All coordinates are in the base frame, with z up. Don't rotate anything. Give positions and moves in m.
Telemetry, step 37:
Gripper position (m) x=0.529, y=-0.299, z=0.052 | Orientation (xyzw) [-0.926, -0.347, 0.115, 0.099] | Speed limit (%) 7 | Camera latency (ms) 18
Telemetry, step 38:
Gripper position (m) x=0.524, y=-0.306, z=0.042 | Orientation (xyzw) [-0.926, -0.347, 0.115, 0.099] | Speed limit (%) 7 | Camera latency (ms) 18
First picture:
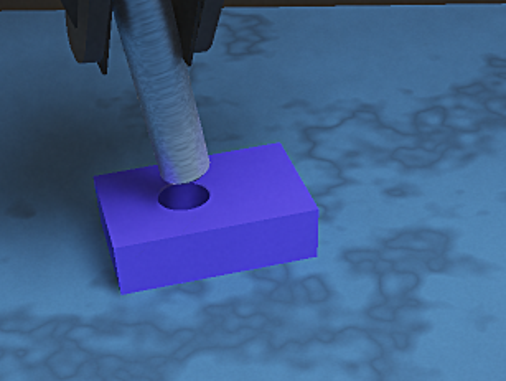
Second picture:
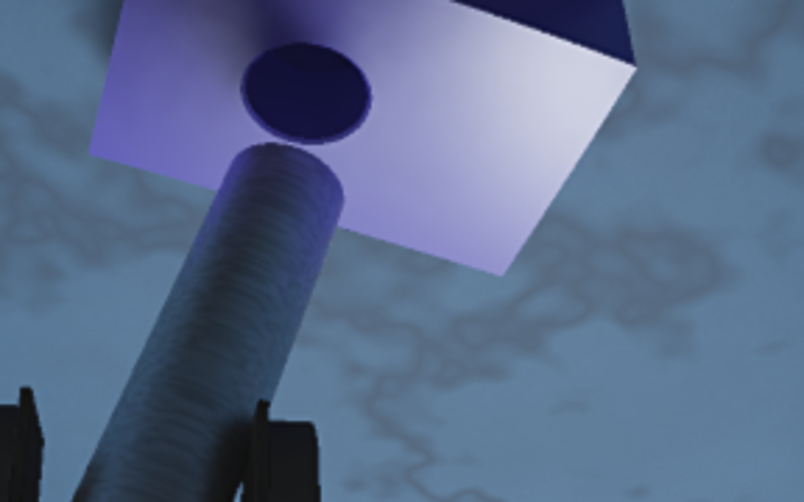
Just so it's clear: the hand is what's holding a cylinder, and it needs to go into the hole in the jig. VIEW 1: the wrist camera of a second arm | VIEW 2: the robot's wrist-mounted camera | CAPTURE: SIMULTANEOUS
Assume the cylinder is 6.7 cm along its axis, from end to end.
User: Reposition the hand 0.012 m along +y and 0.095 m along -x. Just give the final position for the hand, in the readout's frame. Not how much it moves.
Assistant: x=0.429, y=-0.294, z=0.042
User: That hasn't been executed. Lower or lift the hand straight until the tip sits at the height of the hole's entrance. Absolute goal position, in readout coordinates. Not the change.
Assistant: x=0.524, y=-0.306, z=0.033
